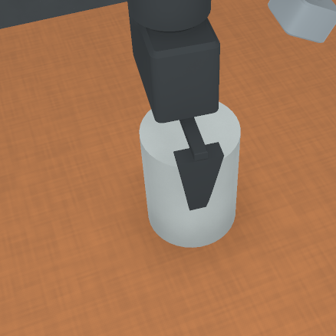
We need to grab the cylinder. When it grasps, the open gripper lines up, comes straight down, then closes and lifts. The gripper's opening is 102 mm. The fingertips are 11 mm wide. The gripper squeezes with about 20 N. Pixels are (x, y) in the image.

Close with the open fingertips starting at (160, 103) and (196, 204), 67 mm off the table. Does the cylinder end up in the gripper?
Yes
